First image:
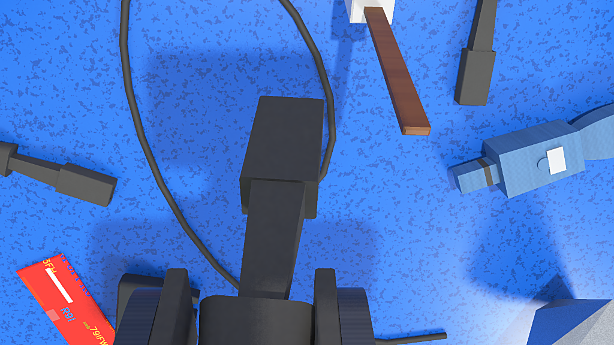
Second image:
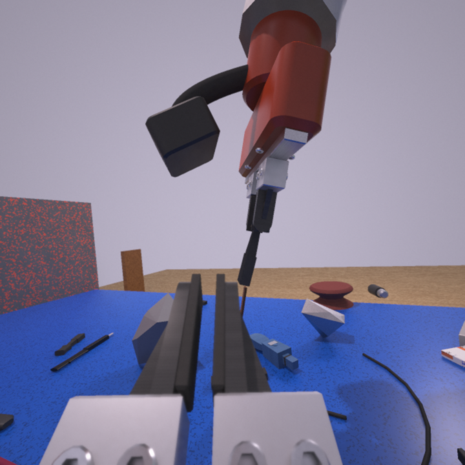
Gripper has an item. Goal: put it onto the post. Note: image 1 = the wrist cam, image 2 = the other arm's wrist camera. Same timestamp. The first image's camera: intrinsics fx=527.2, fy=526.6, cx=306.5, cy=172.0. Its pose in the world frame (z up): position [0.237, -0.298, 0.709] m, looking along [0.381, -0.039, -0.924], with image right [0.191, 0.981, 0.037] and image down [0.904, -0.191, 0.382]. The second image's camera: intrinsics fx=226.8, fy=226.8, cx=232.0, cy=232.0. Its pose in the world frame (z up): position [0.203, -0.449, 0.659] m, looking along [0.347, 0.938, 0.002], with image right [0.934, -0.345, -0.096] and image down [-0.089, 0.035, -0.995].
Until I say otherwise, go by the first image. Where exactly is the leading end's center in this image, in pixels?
[291, 114]
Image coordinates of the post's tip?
[417, 132]
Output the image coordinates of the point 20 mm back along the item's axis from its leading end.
[279, 196]
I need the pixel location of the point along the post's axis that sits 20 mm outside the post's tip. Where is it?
[441, 200]
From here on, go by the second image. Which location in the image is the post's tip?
[245, 286]
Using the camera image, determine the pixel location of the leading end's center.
[243, 283]
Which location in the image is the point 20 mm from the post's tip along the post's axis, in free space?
[249, 262]
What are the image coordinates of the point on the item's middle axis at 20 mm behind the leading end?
[250, 255]
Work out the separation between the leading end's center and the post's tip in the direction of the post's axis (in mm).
6.8 mm
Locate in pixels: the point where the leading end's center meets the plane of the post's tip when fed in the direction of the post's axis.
[241, 293]
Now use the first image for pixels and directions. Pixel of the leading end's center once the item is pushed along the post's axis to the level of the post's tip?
[291, 95]
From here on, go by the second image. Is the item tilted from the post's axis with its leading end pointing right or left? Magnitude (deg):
Left, 6 deg
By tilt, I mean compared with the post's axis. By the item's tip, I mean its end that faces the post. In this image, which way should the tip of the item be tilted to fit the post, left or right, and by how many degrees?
Right, 6 degrees
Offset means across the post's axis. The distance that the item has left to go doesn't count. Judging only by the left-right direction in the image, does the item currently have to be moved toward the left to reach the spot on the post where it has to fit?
No
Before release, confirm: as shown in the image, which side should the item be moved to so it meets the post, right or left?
Right
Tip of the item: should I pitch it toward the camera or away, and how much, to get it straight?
Toward, 4°
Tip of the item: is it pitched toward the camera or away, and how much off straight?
Away, 4°
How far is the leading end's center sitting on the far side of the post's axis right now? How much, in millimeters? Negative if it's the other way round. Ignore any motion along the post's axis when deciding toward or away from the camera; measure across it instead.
-24.8
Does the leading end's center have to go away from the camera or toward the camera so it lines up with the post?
Away
